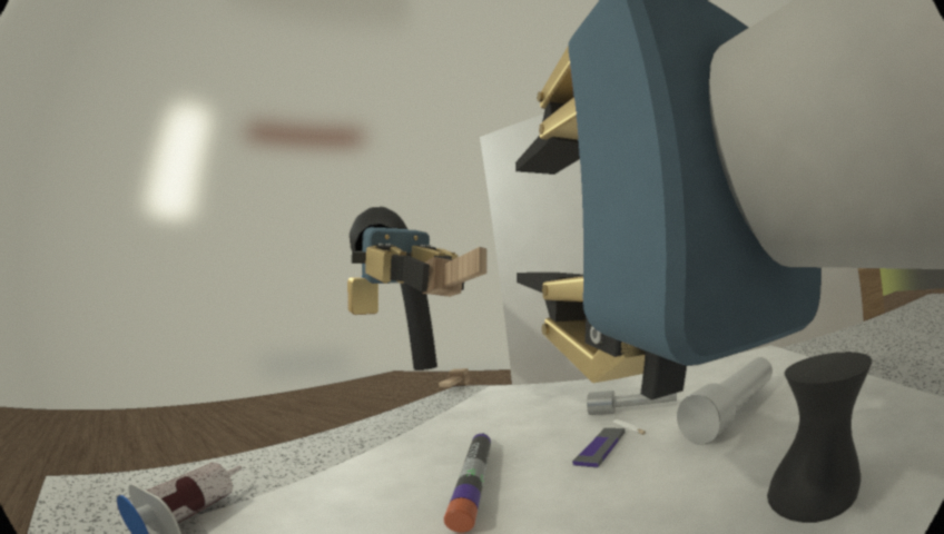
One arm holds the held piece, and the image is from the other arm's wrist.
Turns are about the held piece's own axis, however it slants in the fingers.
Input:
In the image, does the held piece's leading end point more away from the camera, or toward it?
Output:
Toward
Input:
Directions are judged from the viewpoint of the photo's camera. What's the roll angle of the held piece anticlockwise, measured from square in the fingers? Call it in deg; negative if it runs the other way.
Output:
-10
